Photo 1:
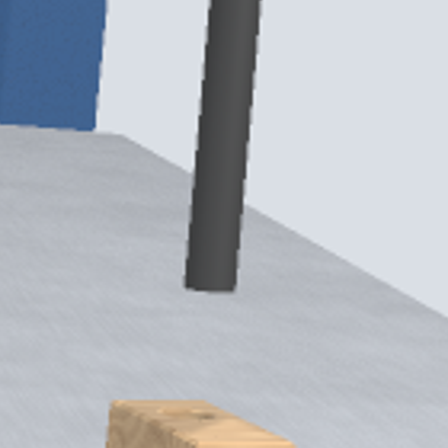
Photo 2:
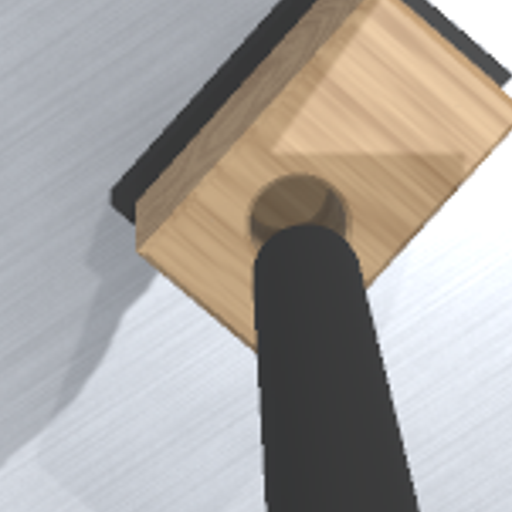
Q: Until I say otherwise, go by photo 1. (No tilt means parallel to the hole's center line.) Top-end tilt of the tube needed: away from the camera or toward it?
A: The top end needs tilting 3.2° toward the camera.
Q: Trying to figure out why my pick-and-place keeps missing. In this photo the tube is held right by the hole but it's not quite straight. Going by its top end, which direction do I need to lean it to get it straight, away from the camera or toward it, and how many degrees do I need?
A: Toward the camera, 3.2°
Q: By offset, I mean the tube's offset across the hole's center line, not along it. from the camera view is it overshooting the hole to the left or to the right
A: to the right
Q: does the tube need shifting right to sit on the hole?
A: no
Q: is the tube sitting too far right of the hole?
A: yes
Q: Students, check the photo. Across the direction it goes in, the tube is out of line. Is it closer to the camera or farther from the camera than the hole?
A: Farther
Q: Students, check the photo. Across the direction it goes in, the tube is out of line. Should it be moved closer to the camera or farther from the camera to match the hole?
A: Closer
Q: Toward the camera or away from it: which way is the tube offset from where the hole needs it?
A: Away
